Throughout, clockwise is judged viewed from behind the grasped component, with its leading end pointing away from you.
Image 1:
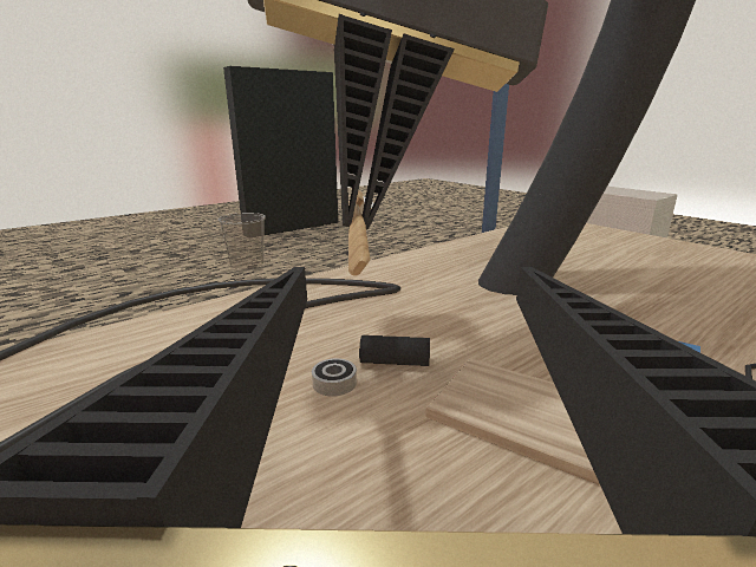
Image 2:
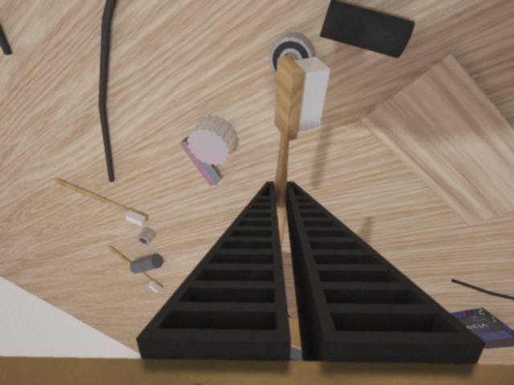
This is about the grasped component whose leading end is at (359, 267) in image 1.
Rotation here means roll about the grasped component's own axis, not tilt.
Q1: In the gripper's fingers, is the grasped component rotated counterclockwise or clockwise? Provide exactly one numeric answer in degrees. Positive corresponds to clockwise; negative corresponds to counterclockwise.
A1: -22

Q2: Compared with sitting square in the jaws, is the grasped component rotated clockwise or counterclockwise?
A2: Counterclockwise

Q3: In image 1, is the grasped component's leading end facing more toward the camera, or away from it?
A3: Toward
